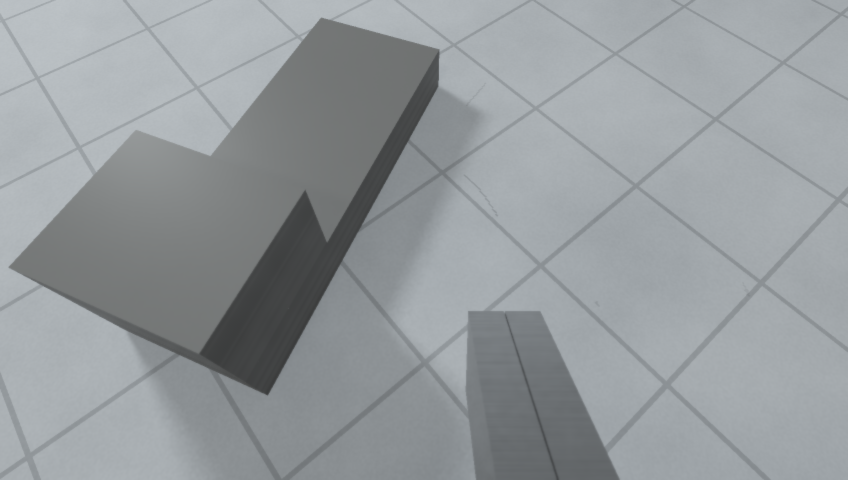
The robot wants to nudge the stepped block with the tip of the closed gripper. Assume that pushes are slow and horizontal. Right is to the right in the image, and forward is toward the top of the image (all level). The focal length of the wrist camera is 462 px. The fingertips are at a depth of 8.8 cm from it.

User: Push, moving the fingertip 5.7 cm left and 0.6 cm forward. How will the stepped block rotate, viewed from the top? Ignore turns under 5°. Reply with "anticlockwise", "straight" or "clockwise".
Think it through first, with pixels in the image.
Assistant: The push goes from [500, 347] to [210, 320].
In the image, it goes mostly left.
The center of mass is at [269, 196]. Projected to the push's height, it's at [248, 156].
The push's line passes below the center of mass.
Pushing left, below the center of mass, turns it clockwise.
Answer: clockwise
